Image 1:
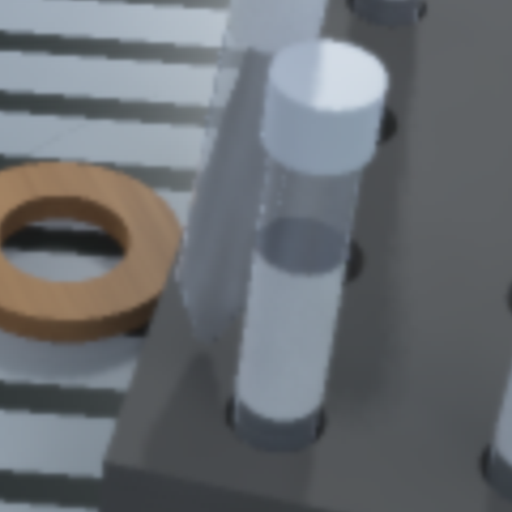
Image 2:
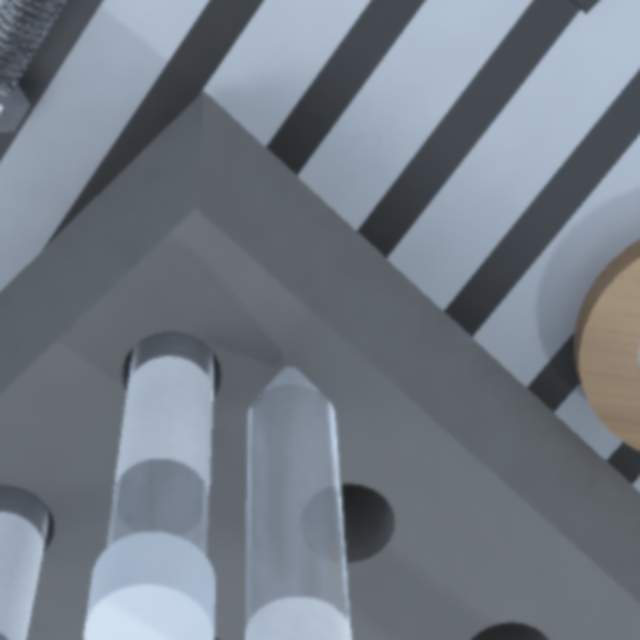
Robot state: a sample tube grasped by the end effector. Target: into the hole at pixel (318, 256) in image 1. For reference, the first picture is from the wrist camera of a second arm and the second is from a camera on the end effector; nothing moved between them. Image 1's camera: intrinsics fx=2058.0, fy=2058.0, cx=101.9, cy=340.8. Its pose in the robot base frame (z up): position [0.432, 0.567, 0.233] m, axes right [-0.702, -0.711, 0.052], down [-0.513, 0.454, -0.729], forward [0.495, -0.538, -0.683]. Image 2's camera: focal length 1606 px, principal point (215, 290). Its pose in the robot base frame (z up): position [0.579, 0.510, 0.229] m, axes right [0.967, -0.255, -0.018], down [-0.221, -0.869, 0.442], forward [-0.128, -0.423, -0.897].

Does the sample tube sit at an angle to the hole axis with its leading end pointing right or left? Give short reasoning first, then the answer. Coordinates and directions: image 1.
Leading end at (205, 336)
30 mm back along its center line: (245, 154)
If it were straight, that would be at (226, 158)
The difference has a component of 17.4 px right
At about 8.09 px/mm, that's 17.4 / 8.09 = 2.2 mm
Its rear end leans asin(2.2 / 30) = 4° that way, so its leading end points left
Final answer: left

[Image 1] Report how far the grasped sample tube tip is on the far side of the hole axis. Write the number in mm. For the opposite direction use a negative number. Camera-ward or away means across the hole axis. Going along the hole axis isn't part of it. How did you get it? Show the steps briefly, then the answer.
Image 1: leading end at (205, 336), hole at (318, 256)
Image 2: leading end at (289, 375), hole at (347, 523)
Let g be the gap along the axis, d the offset away from image 1's camera, and s the offset to the right in image 1
s ≈ -13.7 mm
In image 1 it looks -12.9 mm out along the axis: 0.77 g + 0.64 d + 0.02 s = -12.9
In image 2 it looks -5.6 mm across the axis (right is positive): 0.71 d - 0.71 s = -5.6
Solving: g = 1.5 mm, d = -21.6 mm
Final answer: -21.6

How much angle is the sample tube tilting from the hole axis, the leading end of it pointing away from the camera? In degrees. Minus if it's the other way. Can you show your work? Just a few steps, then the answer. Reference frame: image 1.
Leading end at (205, 336)
30 mm back along its center line: (245, 154)
If it were straight, that would be at (226, 158)
The difference has a component of 7.7 px away from the camera
At about 4.96 px/mm, that's 7.7 / 4.96 = 1.6 mm
Its rear end leans asin(1.6 / 30) = 3° that way, so its leading end points towards the camera
Final answer: -3
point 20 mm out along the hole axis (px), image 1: (336, 143)
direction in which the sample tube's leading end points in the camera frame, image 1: [-0.13, 0.75, 0.65]
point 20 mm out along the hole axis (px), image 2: (356, 614)
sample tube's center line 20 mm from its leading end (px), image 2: (292, 470)
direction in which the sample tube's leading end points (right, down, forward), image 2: [0.02, -0.52, 0.85]
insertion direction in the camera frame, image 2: [0.02, -0.44, 0.90]
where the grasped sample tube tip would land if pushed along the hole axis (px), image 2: (289, 369)
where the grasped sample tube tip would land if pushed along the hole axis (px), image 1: (204, 345)
